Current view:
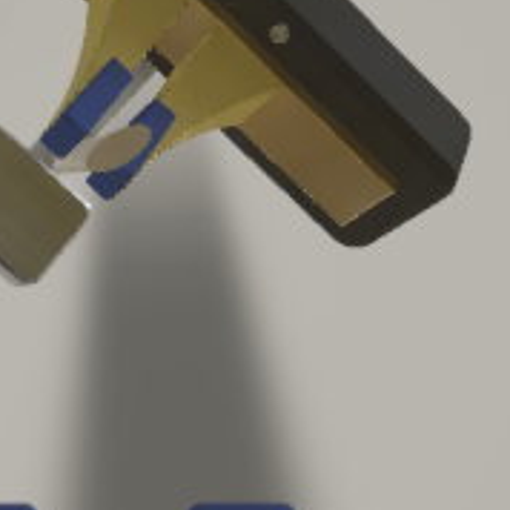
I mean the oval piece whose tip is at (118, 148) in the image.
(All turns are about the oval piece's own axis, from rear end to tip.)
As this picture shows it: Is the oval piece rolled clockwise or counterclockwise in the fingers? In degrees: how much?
17° clockwise

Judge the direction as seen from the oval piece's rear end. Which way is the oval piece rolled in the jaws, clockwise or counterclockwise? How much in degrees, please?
17° counterclockwise

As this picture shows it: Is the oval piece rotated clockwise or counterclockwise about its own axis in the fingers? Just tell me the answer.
Clockwise
